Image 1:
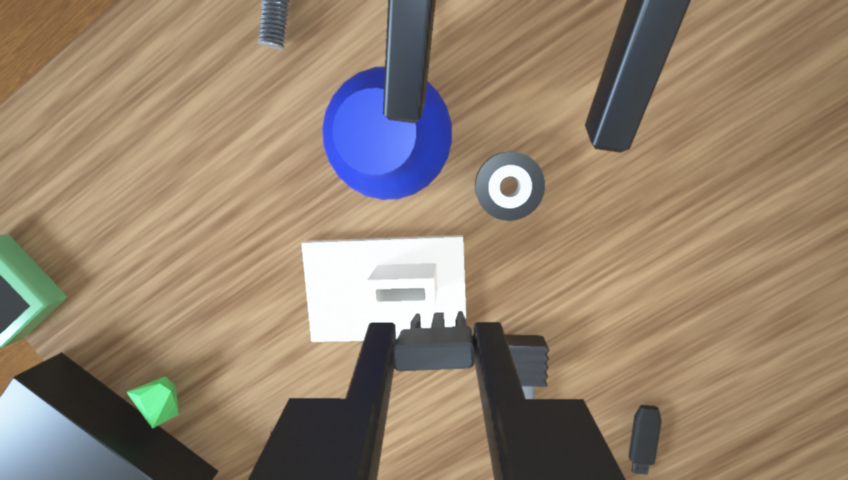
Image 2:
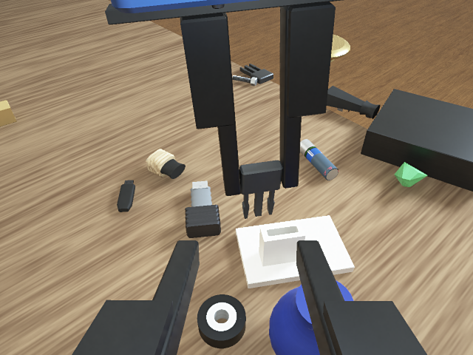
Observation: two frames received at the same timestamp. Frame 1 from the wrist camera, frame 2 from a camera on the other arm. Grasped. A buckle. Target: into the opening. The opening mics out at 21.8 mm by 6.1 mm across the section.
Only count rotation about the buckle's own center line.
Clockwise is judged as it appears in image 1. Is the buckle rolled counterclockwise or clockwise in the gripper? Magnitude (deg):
Counterclockwise, 4 deg
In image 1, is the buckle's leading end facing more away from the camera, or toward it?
Away
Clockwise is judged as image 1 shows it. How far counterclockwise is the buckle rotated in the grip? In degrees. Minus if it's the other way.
4
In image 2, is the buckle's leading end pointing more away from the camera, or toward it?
Away
